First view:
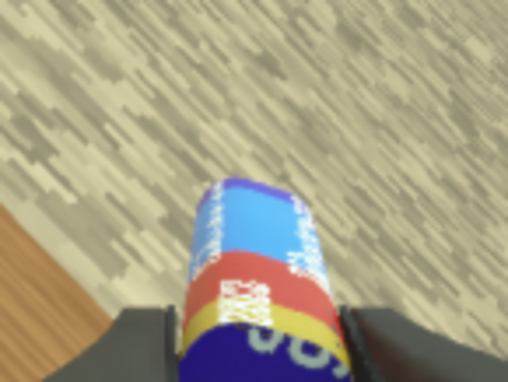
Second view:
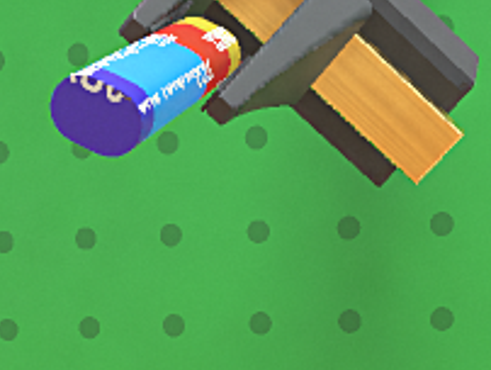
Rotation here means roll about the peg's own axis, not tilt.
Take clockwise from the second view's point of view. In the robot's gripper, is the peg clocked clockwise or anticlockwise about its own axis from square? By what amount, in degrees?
Anticlockwise, 17 degrees

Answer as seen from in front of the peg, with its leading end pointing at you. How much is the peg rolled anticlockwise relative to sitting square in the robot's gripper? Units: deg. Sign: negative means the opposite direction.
17

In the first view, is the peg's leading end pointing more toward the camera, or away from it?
Away
